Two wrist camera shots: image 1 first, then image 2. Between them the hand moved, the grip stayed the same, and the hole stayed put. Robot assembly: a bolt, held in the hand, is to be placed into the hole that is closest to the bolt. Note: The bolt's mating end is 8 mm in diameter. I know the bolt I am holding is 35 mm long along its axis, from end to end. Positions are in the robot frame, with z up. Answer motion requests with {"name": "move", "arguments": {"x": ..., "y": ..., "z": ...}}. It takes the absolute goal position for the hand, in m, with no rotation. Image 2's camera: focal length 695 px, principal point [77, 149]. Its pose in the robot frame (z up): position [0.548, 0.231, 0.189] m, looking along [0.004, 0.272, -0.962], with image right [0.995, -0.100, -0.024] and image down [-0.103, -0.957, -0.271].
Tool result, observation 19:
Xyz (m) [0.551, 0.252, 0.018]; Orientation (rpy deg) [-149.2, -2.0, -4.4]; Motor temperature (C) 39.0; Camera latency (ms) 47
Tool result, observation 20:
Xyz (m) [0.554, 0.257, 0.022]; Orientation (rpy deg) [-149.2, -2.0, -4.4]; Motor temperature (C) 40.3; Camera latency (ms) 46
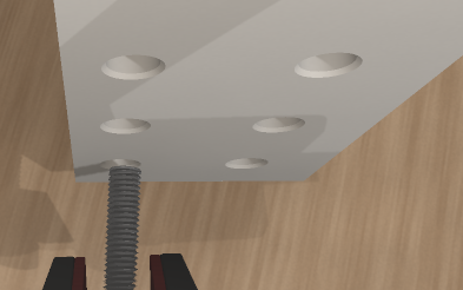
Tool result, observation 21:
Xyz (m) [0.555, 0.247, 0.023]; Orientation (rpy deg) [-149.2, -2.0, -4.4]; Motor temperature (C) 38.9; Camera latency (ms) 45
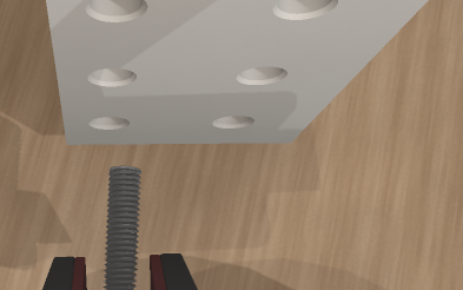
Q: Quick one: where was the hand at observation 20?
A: [0.554, 0.257, 0.022]
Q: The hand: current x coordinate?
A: 0.555 m
